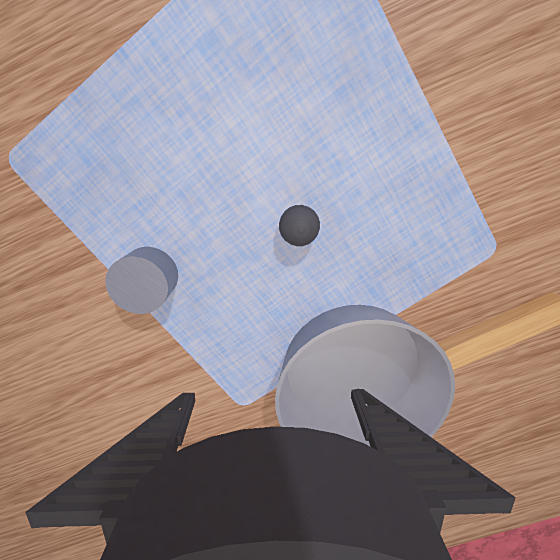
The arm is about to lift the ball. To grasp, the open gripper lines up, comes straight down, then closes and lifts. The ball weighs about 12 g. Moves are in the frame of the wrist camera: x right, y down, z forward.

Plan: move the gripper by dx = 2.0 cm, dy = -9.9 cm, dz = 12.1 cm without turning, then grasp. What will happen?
It's held firmly, and lifts cleanly.

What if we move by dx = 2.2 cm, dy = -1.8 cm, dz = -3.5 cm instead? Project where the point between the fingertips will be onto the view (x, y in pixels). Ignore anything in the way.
(335, 377)

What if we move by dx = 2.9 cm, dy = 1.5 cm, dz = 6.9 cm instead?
(319, 380)

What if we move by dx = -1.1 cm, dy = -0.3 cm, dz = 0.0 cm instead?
(248, 387)

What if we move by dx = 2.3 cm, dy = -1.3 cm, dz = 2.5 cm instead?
(317, 353)
